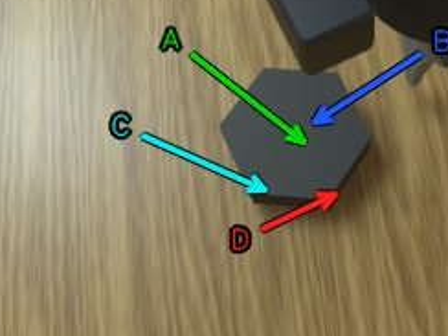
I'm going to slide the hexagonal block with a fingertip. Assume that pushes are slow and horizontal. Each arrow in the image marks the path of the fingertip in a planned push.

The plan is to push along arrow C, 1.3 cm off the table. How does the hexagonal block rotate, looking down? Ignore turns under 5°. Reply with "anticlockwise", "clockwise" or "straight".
anticlockwise
